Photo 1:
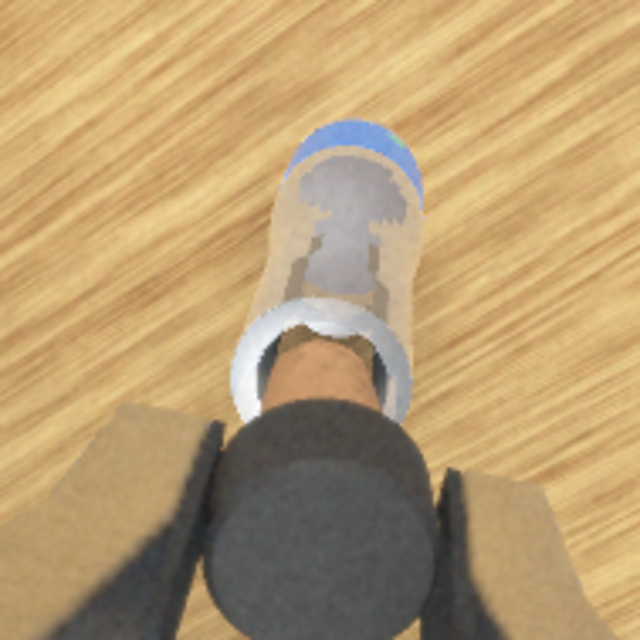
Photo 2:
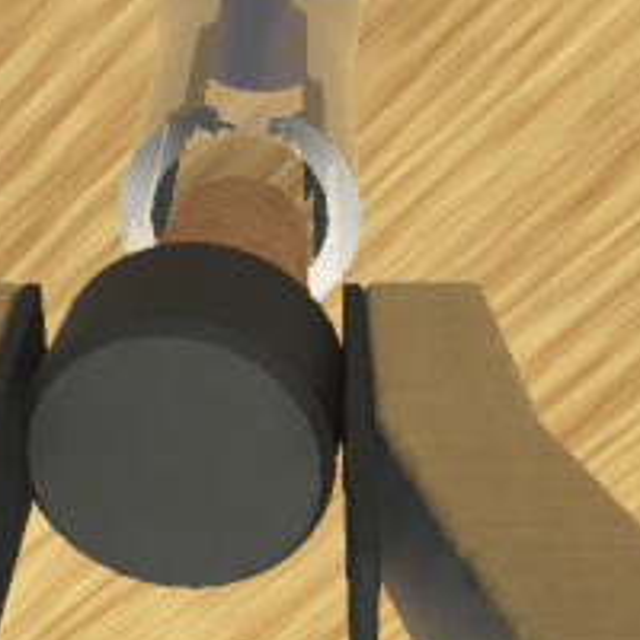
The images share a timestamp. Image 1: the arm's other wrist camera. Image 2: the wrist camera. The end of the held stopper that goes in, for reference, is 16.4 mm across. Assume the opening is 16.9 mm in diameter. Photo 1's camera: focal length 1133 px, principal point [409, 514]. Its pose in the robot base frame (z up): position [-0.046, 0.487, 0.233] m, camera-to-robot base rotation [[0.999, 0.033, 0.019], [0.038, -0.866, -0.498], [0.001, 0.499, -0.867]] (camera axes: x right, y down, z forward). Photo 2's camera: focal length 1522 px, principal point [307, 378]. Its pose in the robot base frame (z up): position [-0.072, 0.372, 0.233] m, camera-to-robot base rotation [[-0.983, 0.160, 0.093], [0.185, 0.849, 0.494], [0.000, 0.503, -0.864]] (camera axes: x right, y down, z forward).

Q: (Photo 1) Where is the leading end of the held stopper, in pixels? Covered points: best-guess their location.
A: [320, 388]

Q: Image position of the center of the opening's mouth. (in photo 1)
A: [321, 384]

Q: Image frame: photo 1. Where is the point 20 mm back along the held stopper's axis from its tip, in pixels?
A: [321, 467]

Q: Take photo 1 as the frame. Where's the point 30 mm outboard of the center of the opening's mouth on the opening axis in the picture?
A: [302, 500]

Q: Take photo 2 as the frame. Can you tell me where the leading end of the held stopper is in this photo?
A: [240, 239]

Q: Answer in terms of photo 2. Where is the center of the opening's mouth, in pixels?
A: [239, 218]

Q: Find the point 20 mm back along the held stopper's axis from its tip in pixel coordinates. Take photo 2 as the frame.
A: [211, 338]

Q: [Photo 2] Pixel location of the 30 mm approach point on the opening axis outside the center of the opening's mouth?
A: [225, 376]

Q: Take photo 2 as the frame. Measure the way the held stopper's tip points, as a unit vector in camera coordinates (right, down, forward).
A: [0.08, -0.49, 0.87]

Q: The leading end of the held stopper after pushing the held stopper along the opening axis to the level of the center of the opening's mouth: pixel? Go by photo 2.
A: [241, 226]

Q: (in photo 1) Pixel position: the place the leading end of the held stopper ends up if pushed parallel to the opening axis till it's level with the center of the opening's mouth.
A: [321, 378]

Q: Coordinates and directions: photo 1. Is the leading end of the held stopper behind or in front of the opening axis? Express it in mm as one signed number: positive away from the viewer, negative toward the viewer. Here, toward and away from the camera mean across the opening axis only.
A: -0.8

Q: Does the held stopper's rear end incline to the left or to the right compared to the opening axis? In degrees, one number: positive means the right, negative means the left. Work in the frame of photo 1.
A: +5

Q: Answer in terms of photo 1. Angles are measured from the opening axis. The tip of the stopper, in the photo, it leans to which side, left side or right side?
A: left

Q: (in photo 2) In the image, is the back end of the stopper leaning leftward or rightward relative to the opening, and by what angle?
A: Leftward, 5°

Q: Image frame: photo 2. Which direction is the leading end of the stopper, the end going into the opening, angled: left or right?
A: right

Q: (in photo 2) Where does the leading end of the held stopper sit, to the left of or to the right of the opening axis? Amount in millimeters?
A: right, 0.2 mm

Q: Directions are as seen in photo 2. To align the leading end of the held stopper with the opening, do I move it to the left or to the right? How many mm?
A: left, 0.2 mm
